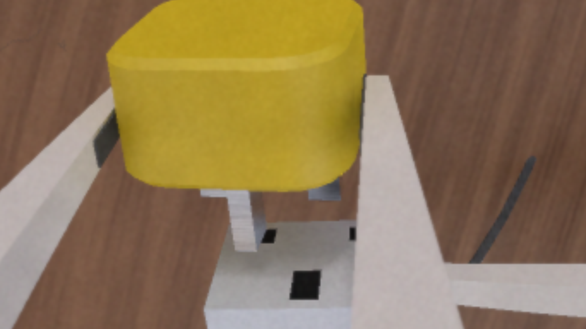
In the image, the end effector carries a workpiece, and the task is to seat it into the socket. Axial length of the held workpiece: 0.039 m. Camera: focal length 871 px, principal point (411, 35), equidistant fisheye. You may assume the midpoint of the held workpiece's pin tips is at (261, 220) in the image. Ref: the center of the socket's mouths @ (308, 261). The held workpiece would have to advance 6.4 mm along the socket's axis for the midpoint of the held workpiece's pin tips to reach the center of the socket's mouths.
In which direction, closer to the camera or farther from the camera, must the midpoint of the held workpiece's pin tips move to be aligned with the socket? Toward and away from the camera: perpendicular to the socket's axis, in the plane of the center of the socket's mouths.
closer
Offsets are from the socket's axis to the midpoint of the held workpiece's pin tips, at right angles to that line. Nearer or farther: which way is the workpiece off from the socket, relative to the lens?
Farther
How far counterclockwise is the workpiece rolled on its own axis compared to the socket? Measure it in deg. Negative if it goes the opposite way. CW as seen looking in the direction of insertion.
-6
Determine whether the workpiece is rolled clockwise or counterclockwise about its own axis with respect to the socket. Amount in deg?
clockwise, 6 deg
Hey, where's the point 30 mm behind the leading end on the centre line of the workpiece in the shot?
(243, 72)
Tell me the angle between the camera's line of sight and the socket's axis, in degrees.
57 deg
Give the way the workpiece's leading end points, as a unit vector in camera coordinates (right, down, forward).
[0.03, 0.95, 0.32]
